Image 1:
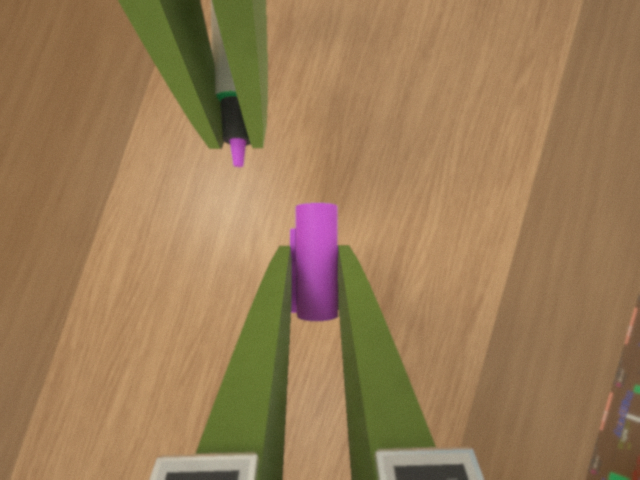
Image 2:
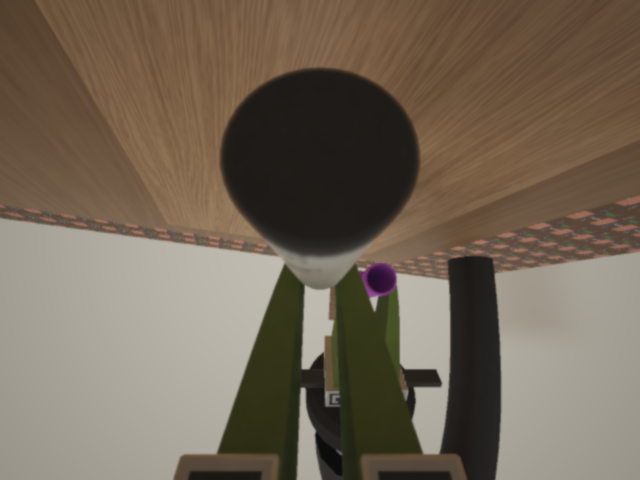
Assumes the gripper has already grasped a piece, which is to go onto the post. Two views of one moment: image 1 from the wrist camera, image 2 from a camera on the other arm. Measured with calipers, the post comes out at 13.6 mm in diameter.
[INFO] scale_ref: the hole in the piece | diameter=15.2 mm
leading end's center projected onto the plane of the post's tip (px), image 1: (315, 163)

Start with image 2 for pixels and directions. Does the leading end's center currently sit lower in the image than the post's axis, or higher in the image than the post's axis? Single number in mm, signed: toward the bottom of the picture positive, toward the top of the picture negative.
1.5

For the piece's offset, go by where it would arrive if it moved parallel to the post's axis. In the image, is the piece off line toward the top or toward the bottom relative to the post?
Toward the bottom
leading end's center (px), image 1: (316, 206)
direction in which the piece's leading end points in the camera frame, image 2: [0.01, -0.24, -0.97]
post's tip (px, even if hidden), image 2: (319, 272)
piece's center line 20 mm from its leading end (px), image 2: (373, 282)
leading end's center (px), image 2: (380, 278)
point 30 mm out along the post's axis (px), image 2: (319, 277)
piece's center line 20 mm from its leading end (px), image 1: (316, 253)
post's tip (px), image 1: (238, 166)
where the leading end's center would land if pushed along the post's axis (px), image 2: (388, 275)
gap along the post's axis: 17.9 mm

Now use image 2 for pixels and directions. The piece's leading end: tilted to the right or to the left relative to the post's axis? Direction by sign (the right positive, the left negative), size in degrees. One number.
1

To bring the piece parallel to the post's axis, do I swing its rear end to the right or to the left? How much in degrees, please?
1° right

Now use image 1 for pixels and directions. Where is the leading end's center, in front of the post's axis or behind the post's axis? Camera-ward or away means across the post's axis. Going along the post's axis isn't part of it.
in front
